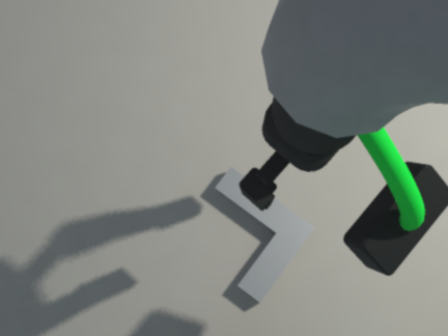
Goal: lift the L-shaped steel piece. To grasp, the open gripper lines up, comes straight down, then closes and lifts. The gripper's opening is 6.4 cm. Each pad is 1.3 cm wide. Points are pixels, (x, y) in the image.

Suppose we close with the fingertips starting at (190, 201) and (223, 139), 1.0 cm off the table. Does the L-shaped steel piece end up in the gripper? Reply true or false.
false
